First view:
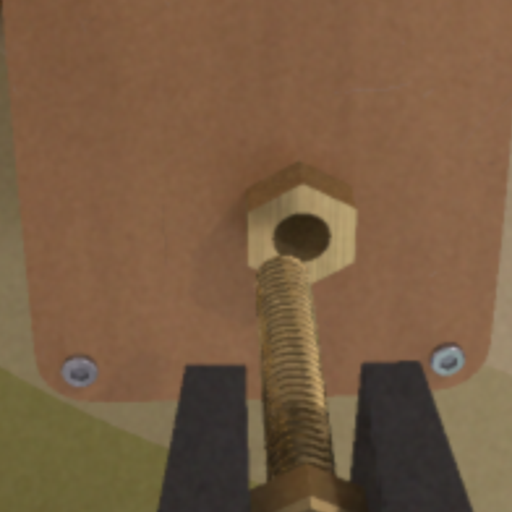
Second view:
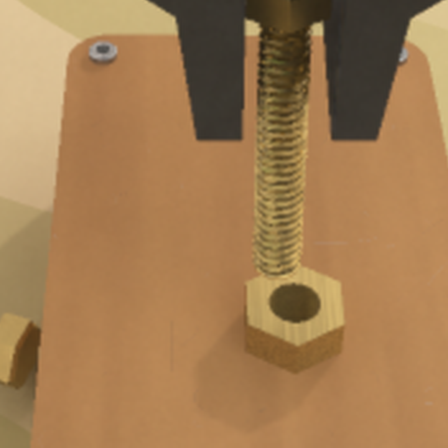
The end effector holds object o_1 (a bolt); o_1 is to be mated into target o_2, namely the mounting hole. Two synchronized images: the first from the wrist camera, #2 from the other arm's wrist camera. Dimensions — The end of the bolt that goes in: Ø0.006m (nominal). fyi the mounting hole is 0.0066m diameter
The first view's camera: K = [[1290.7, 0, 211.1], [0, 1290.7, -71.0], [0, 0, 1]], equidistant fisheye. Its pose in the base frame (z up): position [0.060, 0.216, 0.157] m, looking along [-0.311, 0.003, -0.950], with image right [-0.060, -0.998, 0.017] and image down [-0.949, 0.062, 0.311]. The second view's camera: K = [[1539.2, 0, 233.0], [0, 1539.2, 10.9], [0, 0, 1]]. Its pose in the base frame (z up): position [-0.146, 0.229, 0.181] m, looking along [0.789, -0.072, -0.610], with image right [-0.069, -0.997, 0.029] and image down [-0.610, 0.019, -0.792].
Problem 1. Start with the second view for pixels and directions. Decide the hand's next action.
Tilt the bolt's tail end 3° toward the camera, pivoting on its tip. Shift the bolt 3 mm right and 1 mm away from the camera. Then push it straight in.
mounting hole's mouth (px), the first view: [301, 237]
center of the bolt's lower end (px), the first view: [282, 277]
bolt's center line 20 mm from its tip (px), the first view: [292, 385]
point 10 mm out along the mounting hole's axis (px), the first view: [309, 287]
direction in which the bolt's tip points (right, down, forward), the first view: [0.00, -0.26, 0.97]
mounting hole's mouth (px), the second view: [294, 302]
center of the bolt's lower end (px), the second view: [276, 264]
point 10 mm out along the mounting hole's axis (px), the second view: [299, 247]
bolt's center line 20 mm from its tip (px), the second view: [281, 137]
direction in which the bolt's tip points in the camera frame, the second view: [-0.01, 0.82, 0.57]
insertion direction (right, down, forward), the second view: [-0.03, 0.79, 0.61]
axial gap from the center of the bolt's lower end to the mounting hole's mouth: 7 mm
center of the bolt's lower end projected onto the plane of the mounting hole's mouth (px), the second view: [273, 304]
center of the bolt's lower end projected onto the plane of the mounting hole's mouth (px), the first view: [278, 241]
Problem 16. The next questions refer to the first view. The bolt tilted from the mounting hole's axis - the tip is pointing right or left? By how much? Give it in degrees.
1° right
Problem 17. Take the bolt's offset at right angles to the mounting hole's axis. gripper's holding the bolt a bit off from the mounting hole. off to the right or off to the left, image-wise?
to the left
